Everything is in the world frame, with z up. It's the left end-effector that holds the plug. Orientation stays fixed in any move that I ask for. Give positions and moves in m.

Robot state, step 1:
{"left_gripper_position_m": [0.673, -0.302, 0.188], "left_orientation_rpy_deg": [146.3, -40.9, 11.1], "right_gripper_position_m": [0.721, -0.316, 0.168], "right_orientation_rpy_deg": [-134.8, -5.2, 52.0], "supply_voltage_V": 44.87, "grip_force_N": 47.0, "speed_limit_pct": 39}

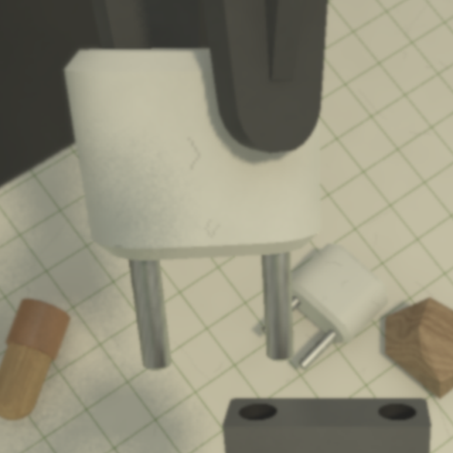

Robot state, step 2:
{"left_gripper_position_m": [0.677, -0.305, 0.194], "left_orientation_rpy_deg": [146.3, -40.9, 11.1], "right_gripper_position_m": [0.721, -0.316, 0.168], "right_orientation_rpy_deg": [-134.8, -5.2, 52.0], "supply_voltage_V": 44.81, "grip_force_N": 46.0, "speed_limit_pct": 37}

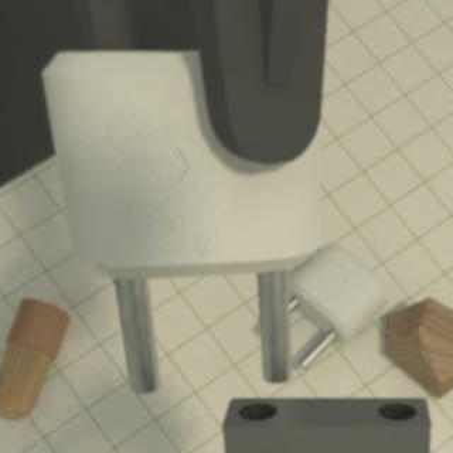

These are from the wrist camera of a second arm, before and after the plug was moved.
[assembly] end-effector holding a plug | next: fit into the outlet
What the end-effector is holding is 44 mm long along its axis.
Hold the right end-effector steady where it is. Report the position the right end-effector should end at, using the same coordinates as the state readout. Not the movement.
[0.721, -0.316, 0.168]
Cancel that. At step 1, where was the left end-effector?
[0.673, -0.302, 0.188]
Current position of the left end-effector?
[0.677, -0.305, 0.194]
